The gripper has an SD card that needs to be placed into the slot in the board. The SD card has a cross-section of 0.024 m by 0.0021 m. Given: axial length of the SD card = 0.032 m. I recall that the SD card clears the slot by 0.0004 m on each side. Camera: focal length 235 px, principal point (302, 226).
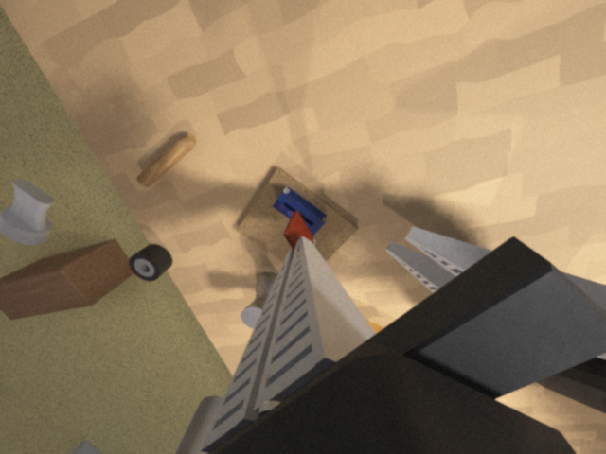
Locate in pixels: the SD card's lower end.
(305, 226)
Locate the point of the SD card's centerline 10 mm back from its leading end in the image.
(302, 233)
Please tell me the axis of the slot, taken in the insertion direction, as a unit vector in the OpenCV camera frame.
[0.14, -0.42, 0.90]
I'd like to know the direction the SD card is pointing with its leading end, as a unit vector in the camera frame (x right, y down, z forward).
[0.14, -0.42, 0.90]
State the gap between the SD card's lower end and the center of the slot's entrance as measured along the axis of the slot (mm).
13.5 mm
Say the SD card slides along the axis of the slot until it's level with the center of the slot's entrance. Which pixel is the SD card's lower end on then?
(307, 217)
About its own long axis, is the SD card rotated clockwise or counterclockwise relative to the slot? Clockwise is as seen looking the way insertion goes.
clockwise
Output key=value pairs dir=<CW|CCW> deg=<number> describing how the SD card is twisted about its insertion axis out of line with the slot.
dir=CW deg=24.2
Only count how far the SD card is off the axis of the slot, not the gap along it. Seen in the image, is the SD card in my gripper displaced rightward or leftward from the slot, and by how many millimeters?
Rightward, 6.7 mm
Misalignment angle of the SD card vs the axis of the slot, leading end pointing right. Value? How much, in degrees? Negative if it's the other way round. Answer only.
0.0
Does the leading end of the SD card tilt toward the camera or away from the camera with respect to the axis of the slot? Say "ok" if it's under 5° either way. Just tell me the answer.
ok
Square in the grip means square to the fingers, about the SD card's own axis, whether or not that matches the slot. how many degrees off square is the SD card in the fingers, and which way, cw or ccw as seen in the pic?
24.2° cw
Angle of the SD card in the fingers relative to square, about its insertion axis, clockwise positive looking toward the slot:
+24.2°
